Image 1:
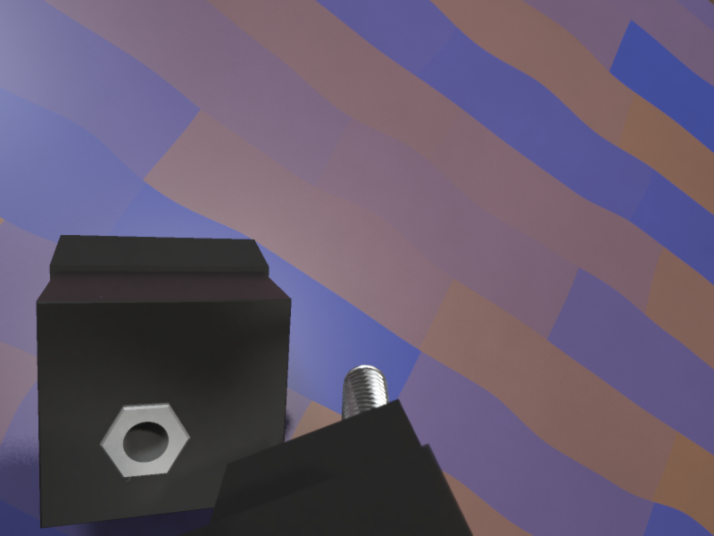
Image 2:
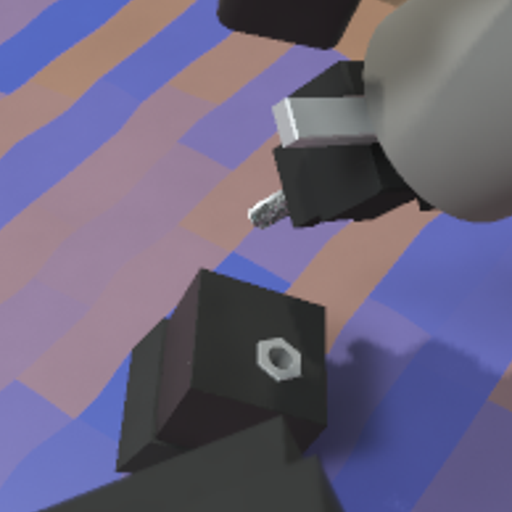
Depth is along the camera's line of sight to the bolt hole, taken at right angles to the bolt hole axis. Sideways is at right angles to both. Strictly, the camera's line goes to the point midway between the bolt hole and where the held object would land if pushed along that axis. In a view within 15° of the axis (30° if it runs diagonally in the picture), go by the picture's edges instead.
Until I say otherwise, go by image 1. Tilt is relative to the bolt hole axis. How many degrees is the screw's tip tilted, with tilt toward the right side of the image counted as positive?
21°

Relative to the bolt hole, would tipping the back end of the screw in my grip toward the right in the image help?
Yes

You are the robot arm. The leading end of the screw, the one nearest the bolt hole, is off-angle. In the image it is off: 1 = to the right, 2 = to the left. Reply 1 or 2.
1

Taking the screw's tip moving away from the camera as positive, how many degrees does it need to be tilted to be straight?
3°

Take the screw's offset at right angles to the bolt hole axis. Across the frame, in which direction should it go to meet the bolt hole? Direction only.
left

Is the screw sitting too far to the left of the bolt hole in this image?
No

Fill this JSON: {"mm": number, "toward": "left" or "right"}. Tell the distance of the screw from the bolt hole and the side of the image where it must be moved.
{"mm": 40, "toward": "left"}
